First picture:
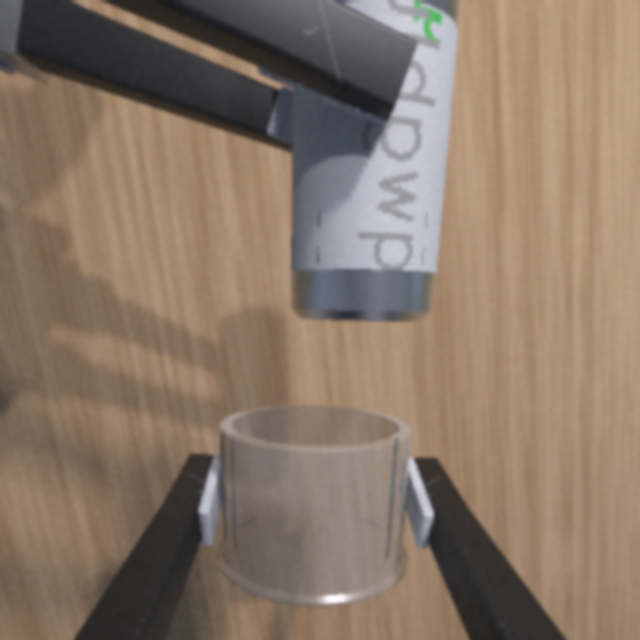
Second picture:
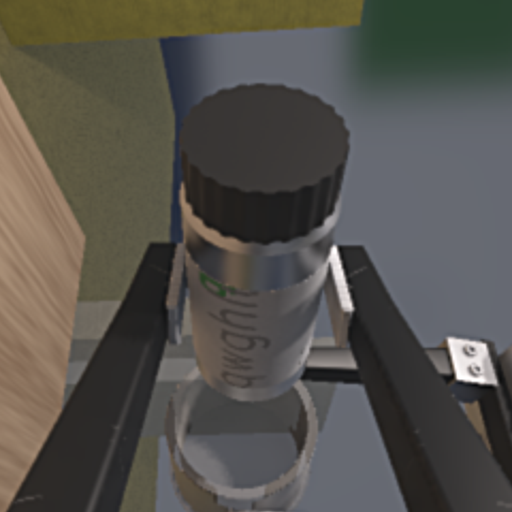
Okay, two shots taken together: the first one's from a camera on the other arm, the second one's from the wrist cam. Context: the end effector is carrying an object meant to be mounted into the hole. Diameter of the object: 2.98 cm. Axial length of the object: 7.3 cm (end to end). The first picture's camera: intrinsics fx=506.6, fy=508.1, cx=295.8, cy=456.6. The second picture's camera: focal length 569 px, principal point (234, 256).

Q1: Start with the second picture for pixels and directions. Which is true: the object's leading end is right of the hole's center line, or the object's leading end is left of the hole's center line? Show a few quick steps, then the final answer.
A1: Leading end at (250, 352), hole at (241, 420)
Gap along the axis ≈ 23.4 mm
Pushed straight in, it lands at (248, 391)
Its miss has a component of 5.2 px right
Scale that way ≈ 3.42 px/mm
Offset = 5.2 / 3.42 = 1.5 mm
Final answer: Right
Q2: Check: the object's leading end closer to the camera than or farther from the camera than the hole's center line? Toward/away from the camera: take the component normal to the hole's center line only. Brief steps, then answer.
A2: The second picture: leading end at (250, 352), hole at (241, 420)
The first picture: leading end at (360, 319), hole at (314, 423)
Let g be the gap along the axis, d the offset away from the second picture's camera, and s the offset to the right in the second picture
s ≈ 1.5 mm
In the second picture it looks 17.4 mm out along the axis: 0.39 g + 0.92 d - 0.01 s = 17.4
In the first picture it looks 22.4 mm out along the axis: 0.97 g - 0.23 s = 22.4
Solving: g = 23.4 mm, d = 9.0 mm
Final answer: Farther
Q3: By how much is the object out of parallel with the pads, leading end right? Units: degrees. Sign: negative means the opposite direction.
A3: 0
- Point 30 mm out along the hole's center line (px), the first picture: (318, 285)
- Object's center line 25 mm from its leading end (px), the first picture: (366, 188)
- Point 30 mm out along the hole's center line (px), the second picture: (243, 370)
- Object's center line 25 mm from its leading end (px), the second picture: (254, 298)
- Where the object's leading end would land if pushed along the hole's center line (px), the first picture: (354, 425)
